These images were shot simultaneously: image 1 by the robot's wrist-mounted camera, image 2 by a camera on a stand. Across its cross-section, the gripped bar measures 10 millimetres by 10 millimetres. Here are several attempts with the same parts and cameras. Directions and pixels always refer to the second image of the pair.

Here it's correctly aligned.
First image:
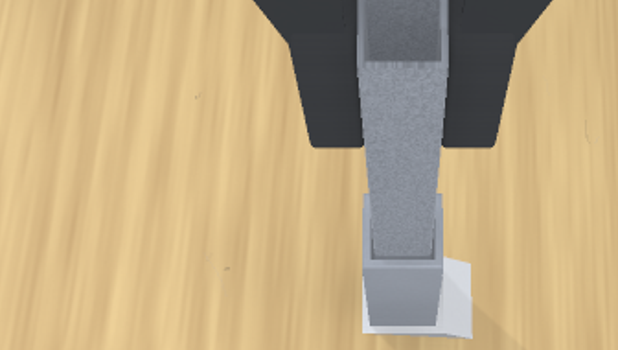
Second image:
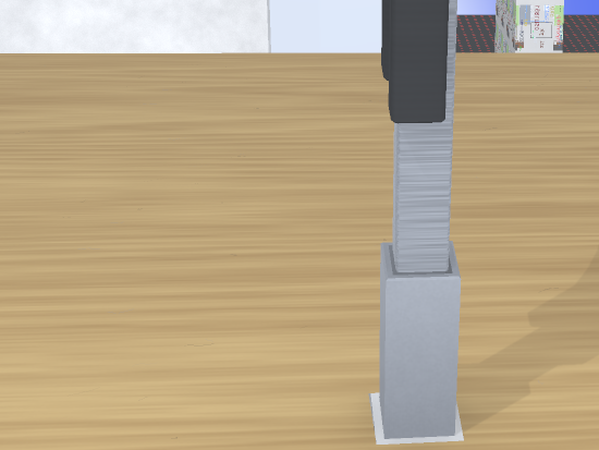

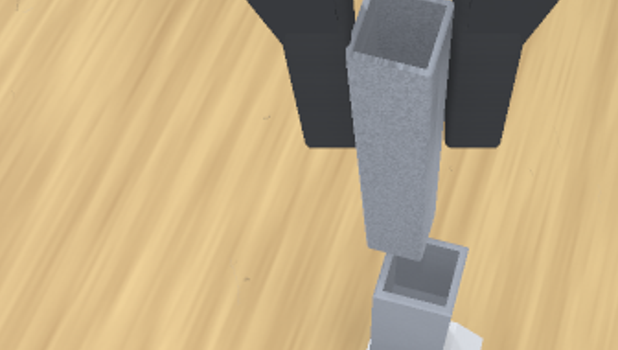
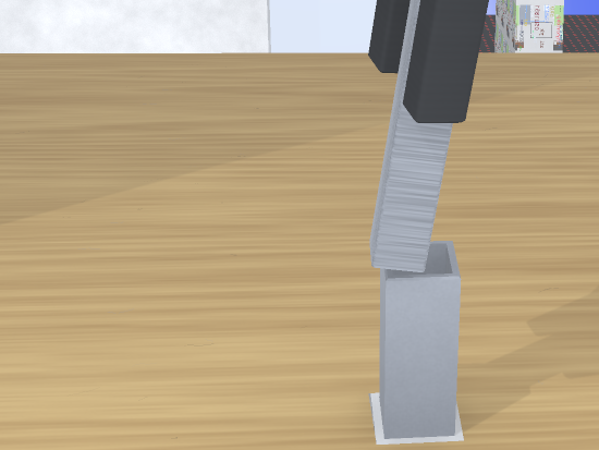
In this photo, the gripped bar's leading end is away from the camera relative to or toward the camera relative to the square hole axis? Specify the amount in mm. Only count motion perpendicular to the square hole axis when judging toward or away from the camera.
Toward, 5.7 mm

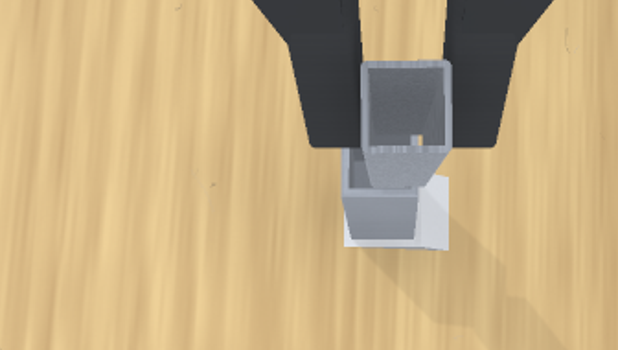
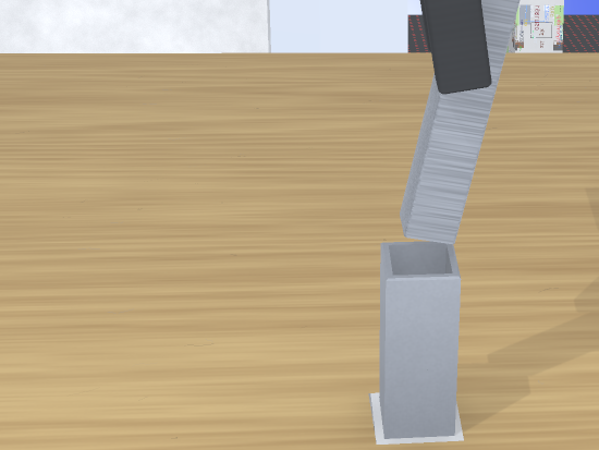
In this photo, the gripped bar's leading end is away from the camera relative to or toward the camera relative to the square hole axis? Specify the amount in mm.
Away, 3.5 mm

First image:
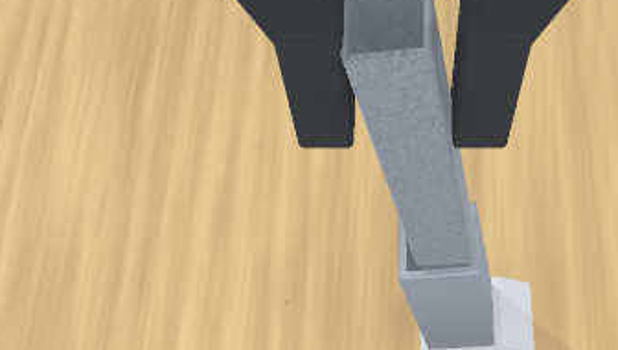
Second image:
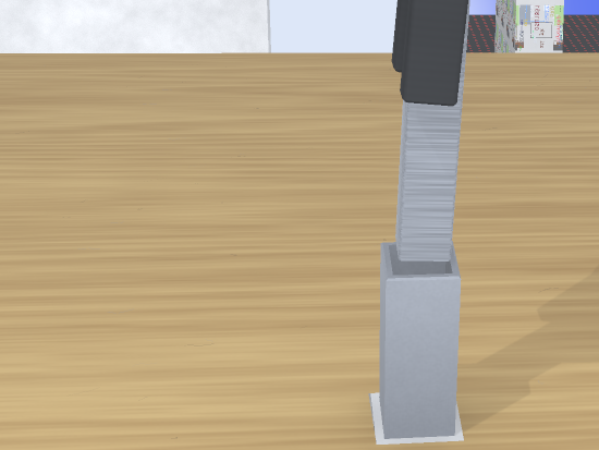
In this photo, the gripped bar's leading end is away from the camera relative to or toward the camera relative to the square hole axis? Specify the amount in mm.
Away, 1.4 mm
